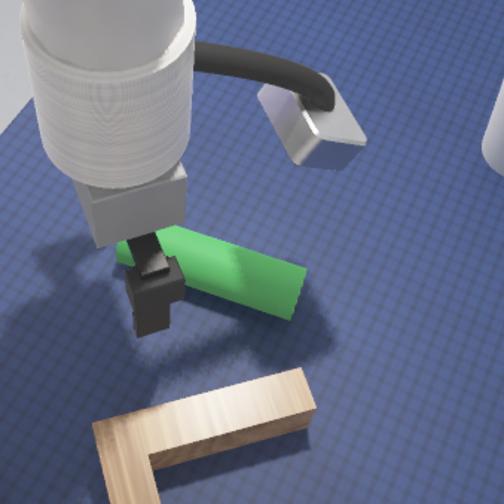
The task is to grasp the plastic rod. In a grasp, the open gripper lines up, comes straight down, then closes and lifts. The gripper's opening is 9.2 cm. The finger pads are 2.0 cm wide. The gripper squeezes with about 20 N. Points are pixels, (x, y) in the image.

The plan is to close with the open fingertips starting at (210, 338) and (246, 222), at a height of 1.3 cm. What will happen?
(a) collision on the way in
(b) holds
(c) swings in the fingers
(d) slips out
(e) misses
b
